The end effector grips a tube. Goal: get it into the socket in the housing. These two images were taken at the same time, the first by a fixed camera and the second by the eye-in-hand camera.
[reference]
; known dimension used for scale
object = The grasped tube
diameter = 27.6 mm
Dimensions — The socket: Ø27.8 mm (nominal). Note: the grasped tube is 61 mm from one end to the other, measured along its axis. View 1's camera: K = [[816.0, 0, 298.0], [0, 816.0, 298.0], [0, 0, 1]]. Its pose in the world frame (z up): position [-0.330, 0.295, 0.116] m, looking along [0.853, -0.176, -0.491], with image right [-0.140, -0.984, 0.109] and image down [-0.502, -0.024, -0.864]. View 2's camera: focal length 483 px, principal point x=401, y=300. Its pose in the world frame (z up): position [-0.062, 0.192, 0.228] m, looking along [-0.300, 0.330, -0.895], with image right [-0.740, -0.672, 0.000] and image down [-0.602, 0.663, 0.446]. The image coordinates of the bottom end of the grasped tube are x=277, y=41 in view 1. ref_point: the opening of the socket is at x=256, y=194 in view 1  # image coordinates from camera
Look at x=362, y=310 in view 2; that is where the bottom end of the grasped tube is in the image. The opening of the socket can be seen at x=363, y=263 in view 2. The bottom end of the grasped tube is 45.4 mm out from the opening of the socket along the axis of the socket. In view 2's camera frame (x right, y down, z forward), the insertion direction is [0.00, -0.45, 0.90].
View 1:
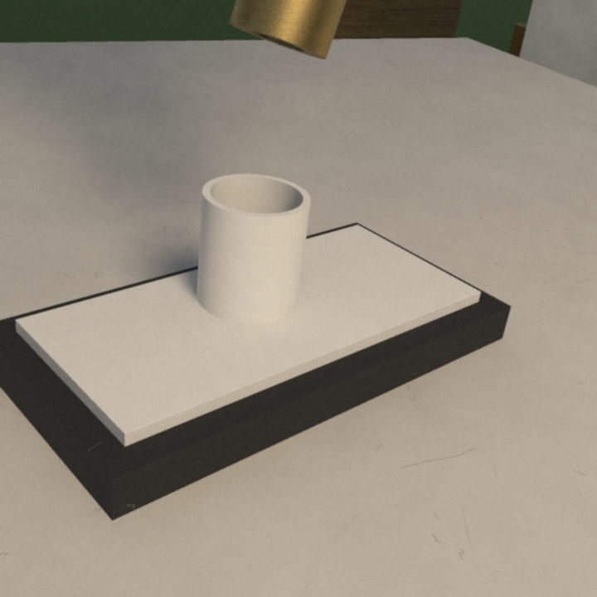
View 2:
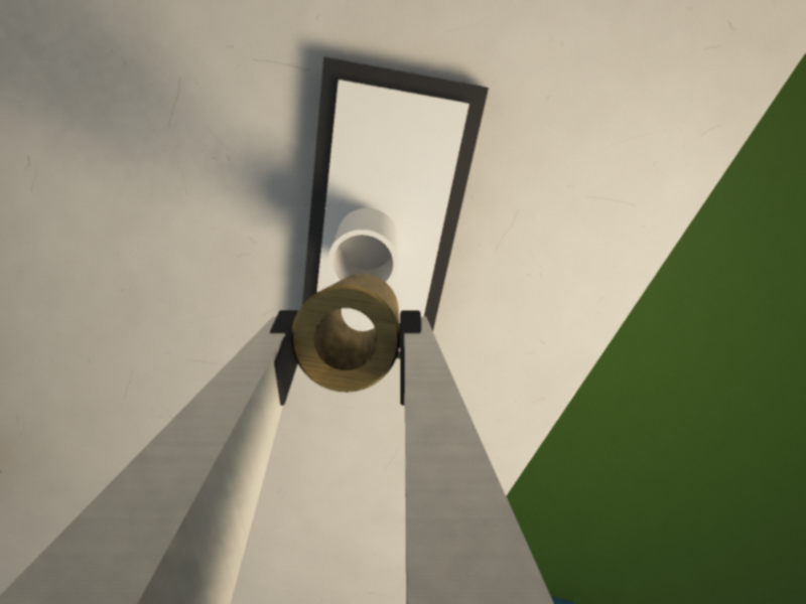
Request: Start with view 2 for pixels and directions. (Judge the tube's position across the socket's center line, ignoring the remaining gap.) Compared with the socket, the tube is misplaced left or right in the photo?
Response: Right

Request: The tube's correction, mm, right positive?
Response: -3 mm

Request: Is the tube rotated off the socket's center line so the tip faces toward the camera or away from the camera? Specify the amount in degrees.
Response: away, 20 degrees

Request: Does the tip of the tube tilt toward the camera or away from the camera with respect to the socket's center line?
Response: away

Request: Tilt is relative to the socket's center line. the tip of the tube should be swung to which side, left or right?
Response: left

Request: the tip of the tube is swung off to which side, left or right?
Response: right

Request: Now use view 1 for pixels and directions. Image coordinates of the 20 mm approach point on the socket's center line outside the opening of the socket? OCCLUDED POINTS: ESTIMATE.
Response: x=262, y=129

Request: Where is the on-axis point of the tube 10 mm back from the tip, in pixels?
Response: x=290, y=4

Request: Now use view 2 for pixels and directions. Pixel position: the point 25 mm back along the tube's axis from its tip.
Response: x=357, y=319

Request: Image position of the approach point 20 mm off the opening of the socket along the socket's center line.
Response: x=359, y=281

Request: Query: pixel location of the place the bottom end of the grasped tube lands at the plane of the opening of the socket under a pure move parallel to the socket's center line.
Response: x=369, y=264

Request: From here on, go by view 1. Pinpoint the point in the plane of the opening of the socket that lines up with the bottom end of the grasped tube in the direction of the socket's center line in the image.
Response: x=263, y=197

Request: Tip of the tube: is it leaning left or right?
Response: Left.

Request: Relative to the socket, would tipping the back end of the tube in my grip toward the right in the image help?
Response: No
